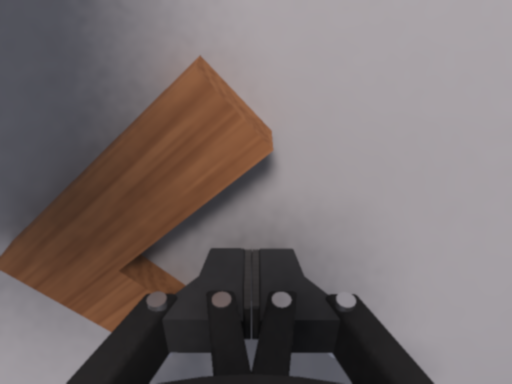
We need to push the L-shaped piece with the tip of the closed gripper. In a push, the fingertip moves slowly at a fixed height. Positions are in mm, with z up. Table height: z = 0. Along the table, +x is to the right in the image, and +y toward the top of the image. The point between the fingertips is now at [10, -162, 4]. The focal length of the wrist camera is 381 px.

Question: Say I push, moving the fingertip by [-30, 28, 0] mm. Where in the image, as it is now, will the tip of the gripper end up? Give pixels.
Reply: [130, 186]

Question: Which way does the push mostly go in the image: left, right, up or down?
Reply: left

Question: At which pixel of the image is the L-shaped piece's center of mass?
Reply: [130, 236]

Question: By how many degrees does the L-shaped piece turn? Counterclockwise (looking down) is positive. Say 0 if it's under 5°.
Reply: 32

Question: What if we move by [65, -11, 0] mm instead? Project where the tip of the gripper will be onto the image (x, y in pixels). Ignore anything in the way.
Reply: [461, 289]

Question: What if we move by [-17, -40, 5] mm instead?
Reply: [202, 360]
